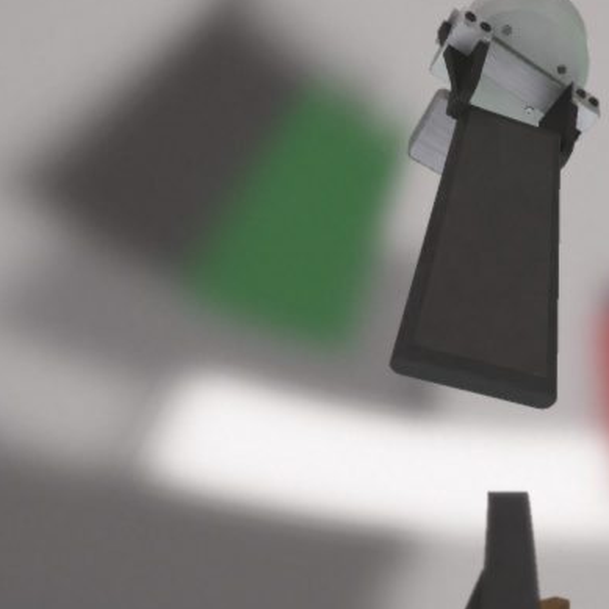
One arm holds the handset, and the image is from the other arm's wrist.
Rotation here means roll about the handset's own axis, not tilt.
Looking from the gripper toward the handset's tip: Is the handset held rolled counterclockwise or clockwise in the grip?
clockwise
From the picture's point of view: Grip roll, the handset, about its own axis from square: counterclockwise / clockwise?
counterclockwise
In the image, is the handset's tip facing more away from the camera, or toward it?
toward
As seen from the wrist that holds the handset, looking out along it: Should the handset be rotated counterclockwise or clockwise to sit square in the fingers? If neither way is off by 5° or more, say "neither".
counterclockwise
